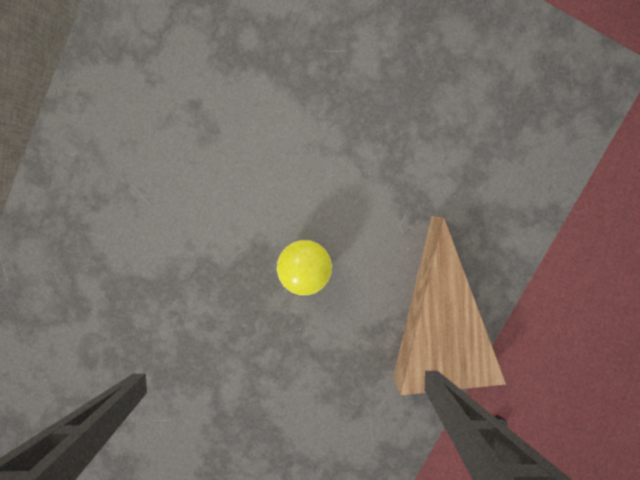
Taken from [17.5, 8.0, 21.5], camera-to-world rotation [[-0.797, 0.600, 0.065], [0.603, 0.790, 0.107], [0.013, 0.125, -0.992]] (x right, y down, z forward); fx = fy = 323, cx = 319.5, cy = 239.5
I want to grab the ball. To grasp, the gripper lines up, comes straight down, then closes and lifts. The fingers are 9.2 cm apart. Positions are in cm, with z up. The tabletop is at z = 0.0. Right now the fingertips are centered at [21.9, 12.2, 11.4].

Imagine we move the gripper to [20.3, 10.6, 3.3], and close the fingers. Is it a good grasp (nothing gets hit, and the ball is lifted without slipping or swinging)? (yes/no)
no

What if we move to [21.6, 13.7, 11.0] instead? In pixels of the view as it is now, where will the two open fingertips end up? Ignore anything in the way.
[189, 401] and [452, 398]

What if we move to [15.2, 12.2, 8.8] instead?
[310, 248] and [539, 247]
